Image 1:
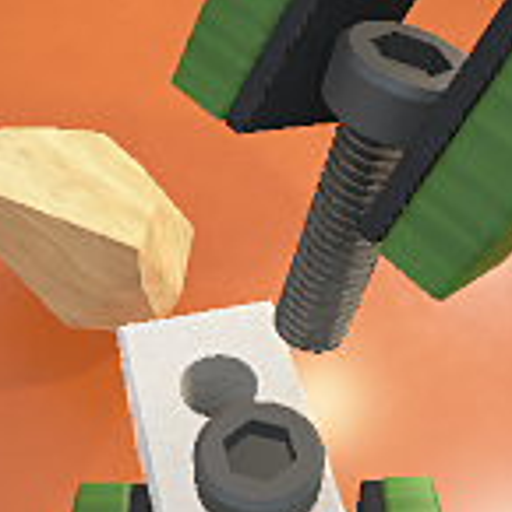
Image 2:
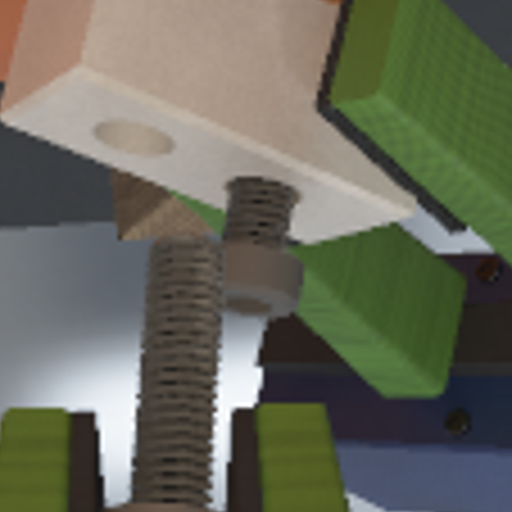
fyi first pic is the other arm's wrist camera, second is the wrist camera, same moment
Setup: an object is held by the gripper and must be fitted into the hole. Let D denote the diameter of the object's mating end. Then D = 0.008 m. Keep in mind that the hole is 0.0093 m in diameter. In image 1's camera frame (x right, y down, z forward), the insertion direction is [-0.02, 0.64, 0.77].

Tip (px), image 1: (308, 326)
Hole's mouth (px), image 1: (218, 385)
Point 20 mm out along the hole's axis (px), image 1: (216, 267)
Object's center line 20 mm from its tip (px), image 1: (365, 177)
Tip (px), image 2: (187, 250)
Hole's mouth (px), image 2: (133, 138)
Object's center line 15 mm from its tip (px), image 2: (177, 389)
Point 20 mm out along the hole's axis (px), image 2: (97, 313)
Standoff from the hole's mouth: 13 mm
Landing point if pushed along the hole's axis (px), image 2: (209, 132)
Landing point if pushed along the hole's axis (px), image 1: (301, 399)

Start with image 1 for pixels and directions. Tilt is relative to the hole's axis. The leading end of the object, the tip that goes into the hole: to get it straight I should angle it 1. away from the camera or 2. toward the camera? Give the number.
1

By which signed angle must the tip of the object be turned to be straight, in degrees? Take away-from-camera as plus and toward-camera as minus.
+4°

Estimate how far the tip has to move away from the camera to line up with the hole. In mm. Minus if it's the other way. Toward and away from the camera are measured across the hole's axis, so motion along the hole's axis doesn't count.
2

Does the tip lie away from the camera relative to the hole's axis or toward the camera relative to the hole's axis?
Toward

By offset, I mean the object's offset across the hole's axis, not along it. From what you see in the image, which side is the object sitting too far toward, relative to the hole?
The right

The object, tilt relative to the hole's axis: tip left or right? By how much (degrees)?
11° left

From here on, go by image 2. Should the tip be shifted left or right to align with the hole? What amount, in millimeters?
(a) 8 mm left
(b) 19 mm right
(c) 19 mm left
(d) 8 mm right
a

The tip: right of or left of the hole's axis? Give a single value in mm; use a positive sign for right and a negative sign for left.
8
